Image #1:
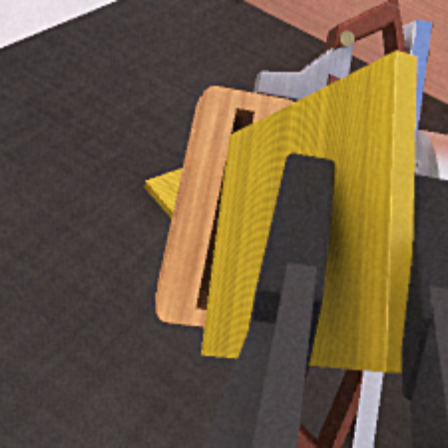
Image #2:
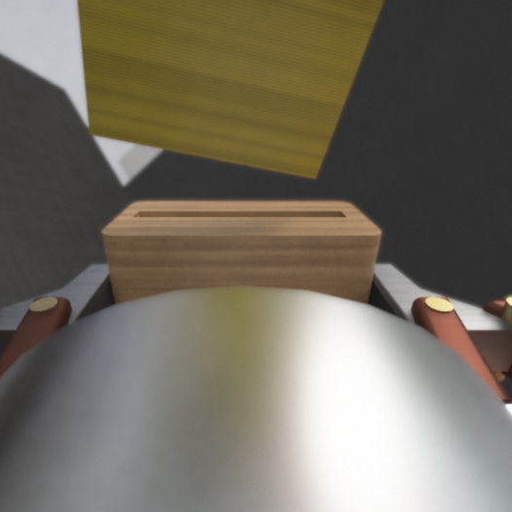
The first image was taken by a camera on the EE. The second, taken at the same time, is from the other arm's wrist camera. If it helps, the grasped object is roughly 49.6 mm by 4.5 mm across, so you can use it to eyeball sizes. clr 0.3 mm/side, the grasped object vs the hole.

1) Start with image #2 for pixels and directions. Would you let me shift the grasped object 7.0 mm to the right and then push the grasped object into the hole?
No. Tilt the grasped object's tail end 11 degrees to the left and 16 degrees away from the viewer, pivoting on its leading end. Then make that move, and push it straight in.
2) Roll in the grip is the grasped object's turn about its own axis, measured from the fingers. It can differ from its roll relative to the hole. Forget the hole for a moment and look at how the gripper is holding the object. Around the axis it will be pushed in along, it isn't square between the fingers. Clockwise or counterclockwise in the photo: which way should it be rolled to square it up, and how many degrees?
clockwise, 6 degrees
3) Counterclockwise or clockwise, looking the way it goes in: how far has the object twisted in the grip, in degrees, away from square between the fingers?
counterclockwise, 6 degrees
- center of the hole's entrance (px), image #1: (226, 206)
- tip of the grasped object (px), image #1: (224, 239)
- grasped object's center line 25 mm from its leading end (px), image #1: (267, 230)
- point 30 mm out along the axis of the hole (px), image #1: (236, 214)
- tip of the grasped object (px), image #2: (208, 154)
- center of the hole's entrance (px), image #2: (239, 214)
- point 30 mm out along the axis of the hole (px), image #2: (239, 70)
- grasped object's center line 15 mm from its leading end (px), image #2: (219, 80)
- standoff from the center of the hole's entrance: 13.8 mm
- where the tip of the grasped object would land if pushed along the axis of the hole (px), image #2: (210, 213)
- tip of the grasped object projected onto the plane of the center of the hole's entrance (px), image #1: (220, 234)
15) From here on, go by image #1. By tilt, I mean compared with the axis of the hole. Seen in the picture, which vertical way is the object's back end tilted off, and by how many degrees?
Up, 9°
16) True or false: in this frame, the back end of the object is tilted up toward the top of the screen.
True
